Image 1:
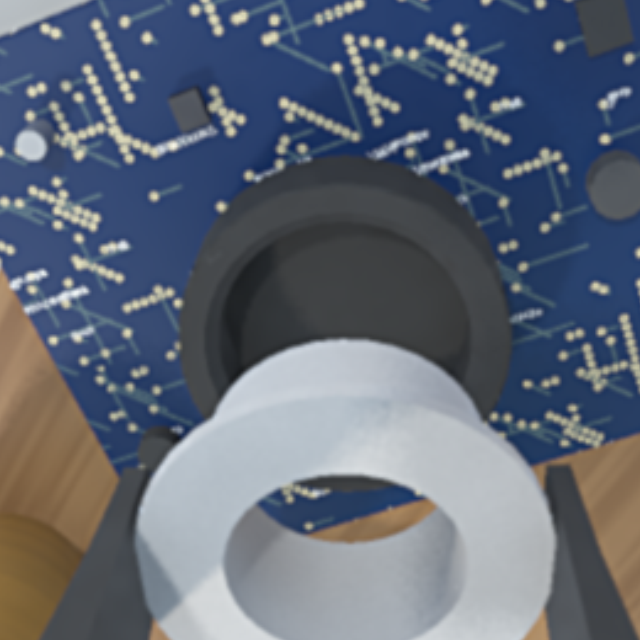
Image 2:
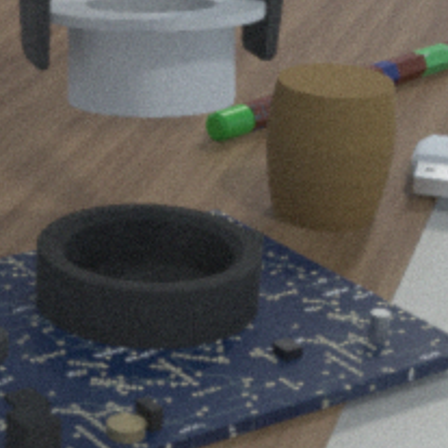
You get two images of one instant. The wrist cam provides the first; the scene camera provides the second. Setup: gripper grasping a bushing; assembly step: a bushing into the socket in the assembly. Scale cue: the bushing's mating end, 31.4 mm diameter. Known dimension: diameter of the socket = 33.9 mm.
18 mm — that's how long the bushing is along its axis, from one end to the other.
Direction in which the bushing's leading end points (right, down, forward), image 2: [0.01, 0.96, 0.28]
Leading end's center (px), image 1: [347, 460]
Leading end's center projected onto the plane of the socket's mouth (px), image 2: [144, 244]
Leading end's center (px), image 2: [151, 100]
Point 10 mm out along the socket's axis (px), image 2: [151, 196]
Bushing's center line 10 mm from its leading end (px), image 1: [346, 517]
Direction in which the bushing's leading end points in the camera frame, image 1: [-0.01, -0.66, 0.75]
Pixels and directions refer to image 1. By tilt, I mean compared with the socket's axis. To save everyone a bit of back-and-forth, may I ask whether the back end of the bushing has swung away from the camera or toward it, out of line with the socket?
Away
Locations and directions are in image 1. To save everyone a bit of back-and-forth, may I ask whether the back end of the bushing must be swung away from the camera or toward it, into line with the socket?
Toward
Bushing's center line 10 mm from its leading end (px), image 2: [151, 47]
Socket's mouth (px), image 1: [344, 350]
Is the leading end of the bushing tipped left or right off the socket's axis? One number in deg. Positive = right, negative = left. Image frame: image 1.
-1.2
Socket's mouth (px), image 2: [149, 243]
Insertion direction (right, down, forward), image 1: [0.00, -0.56, 0.83]
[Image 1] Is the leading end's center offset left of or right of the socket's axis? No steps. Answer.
Right
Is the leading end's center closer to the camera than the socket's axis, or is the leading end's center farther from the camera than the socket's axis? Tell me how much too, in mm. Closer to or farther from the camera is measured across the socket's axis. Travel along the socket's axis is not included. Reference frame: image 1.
0.3 mm closer
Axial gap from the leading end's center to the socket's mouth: 29.5 mm
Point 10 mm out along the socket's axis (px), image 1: [342, 384]
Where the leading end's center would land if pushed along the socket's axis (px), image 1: [352, 349]
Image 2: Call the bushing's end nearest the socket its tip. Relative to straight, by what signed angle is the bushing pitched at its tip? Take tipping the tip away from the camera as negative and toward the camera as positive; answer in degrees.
+6.8°
